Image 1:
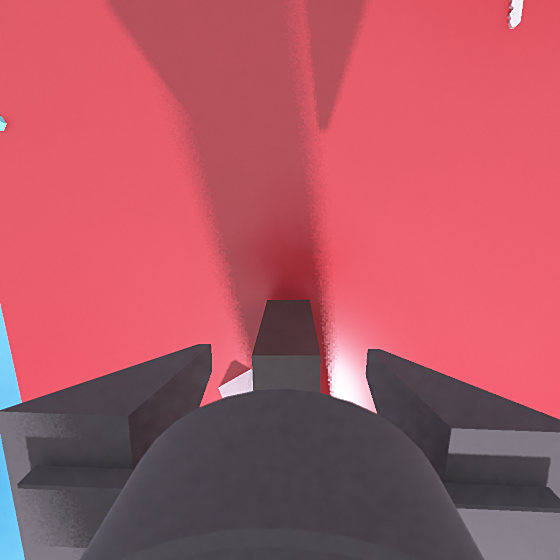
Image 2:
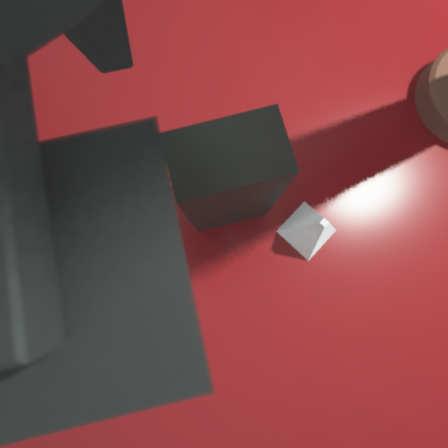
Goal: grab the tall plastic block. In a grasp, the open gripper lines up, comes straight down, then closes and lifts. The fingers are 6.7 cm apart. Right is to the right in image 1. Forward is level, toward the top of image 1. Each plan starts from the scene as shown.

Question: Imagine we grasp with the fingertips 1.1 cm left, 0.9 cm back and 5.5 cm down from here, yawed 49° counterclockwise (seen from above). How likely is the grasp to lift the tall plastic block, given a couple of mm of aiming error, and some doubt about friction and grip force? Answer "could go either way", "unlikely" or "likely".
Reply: unlikely

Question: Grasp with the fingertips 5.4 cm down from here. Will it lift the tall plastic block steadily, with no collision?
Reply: Yes.

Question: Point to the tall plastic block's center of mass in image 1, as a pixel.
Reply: [287, 361]

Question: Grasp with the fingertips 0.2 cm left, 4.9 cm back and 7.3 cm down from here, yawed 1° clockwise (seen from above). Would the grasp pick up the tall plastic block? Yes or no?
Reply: Yes

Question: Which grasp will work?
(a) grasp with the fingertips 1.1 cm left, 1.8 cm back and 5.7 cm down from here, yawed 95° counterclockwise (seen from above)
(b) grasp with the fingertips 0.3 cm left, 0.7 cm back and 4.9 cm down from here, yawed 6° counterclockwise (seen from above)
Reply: (b)

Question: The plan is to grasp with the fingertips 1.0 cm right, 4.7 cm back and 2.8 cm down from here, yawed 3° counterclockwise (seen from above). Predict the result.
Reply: It's held firmly, and lifts cleanly.

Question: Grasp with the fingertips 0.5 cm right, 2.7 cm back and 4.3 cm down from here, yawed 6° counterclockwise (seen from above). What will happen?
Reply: It's held firmly, and lifts cleanly.

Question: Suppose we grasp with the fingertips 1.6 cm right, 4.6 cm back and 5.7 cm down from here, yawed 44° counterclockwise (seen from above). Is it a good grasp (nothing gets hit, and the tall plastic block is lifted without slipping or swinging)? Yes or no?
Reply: No

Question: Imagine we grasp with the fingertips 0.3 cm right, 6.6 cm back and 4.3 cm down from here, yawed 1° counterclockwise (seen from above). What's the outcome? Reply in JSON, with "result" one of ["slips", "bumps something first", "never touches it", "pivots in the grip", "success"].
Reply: {"result": "success"}
